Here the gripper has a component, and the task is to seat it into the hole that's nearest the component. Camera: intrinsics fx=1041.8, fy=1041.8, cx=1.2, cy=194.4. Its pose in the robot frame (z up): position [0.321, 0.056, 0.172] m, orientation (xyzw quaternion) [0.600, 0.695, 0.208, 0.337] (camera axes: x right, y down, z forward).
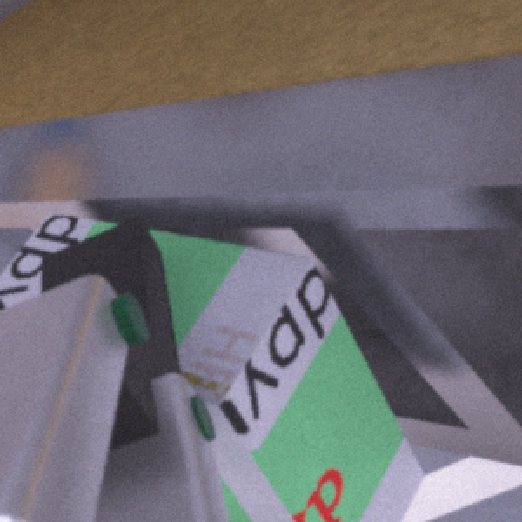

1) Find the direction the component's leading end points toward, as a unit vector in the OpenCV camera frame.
[0.58, -0.71, 0.39]

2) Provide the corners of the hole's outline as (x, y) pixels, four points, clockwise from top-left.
[62, 228], [291, 228], [470, 429], [228, 387]

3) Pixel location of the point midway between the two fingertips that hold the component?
[182, 374]

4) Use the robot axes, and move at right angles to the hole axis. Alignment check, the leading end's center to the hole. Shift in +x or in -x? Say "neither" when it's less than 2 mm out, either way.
+x

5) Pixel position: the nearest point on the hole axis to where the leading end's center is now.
[240, 348]

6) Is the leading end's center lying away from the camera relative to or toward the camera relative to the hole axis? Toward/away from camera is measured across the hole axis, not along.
toward

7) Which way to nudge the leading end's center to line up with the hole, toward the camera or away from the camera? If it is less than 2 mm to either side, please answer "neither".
away

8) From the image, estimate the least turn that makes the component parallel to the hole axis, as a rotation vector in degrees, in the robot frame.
[-5, 3, 3]

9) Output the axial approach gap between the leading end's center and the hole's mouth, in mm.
4.3

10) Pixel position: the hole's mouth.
[253, 322]

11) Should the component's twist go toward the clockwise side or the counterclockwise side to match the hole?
counterclockwise

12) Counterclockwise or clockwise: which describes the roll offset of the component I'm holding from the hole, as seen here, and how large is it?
Clockwise, 10°.

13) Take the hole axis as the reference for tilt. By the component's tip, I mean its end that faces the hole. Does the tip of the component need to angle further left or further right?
Further left

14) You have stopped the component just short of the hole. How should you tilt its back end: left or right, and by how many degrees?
Right, 5°

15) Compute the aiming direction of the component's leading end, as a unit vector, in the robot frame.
[-0.24, 0.39, -0.89]

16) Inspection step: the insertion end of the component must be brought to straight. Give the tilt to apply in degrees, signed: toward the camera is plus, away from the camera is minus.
4°

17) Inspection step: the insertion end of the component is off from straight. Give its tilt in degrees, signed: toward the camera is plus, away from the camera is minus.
-4°

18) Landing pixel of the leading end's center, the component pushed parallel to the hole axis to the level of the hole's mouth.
[247, 308]

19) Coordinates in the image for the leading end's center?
[233, 334]

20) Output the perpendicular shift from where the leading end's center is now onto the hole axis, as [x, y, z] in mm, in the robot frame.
[3.3, 1.7, -0.6]
